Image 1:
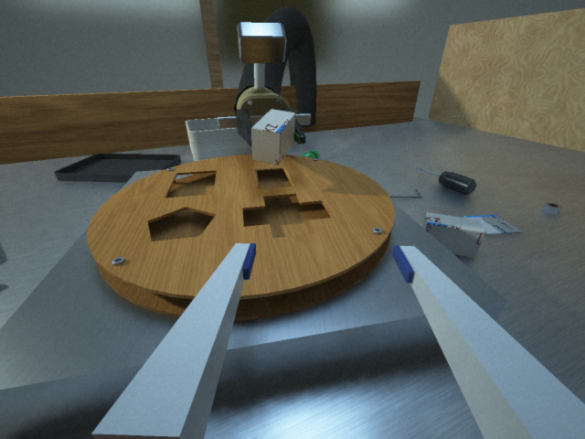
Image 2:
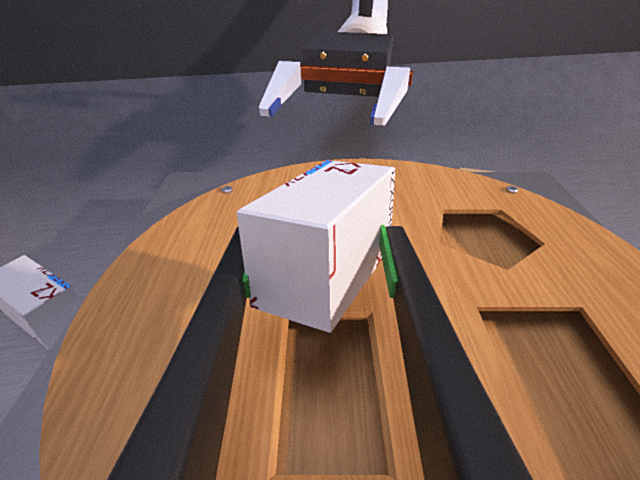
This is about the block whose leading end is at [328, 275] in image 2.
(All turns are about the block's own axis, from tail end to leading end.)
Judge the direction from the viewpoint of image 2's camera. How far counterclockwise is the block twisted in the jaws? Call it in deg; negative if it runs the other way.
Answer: -26.9

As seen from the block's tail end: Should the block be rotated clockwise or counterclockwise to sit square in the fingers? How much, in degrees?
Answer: Counterclockwise, 26.9°

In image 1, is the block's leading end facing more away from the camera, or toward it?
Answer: Away
